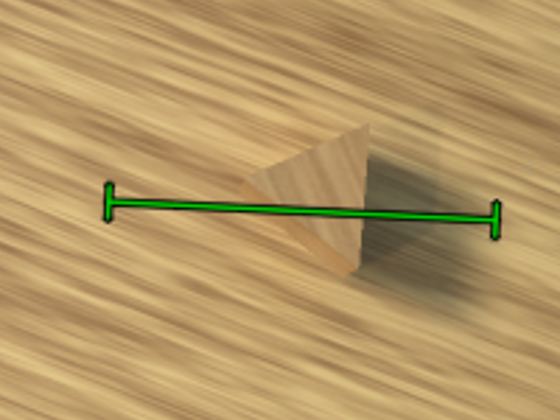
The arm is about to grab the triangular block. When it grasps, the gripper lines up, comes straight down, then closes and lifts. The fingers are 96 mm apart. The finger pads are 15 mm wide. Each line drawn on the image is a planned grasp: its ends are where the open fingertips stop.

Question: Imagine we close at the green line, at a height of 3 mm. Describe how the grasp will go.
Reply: It's held firmly, and lifts cleanly.
